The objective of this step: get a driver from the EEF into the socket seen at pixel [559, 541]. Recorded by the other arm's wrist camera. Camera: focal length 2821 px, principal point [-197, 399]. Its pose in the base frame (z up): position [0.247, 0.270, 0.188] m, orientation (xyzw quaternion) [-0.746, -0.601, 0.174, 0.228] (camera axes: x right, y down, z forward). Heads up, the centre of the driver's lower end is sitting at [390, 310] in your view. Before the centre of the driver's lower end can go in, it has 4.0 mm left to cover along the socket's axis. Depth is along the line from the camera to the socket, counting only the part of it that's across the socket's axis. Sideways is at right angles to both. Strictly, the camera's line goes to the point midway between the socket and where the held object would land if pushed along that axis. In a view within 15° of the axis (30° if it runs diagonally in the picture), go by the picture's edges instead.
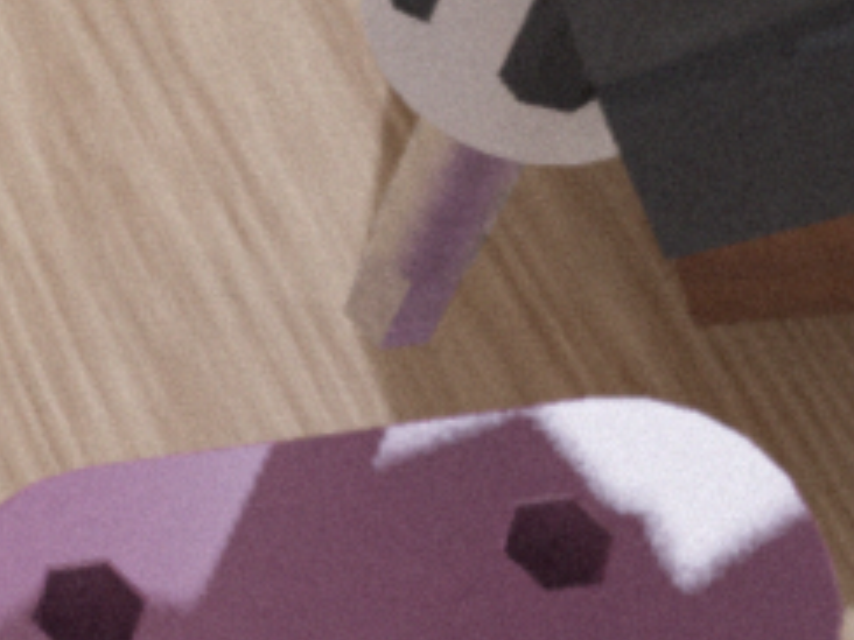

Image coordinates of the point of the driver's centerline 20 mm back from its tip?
[463, 159]
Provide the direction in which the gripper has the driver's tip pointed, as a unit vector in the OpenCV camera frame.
[-0.04, 0.44, 0.90]
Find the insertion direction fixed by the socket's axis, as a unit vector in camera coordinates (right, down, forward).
[-0.02, 0.55, 0.84]
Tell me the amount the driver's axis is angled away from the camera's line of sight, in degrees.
31
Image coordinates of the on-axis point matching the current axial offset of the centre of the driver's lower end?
[574, 510]
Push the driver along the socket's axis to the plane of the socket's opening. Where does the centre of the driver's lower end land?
[379, 342]
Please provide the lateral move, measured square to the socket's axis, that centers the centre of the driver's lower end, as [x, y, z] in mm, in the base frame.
[17.8, 6.5, 0.0]
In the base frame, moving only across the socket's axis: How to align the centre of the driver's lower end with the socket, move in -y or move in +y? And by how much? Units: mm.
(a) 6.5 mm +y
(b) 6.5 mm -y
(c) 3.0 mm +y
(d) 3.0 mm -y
a
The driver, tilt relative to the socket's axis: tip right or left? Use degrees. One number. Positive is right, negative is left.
-4
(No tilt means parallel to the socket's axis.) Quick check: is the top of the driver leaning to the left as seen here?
No.
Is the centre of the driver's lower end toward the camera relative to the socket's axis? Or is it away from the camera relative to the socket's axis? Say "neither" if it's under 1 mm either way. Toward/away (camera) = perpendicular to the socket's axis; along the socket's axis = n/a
Away
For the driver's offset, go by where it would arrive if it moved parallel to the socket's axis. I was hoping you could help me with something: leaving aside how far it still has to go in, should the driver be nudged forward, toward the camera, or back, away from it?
forward
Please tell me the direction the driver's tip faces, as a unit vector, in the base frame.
[-0.13, 0.00, -0.99]
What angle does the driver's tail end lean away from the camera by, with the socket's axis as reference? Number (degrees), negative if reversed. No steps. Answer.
-6
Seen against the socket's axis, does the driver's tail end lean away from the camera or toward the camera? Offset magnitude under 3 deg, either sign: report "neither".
Toward
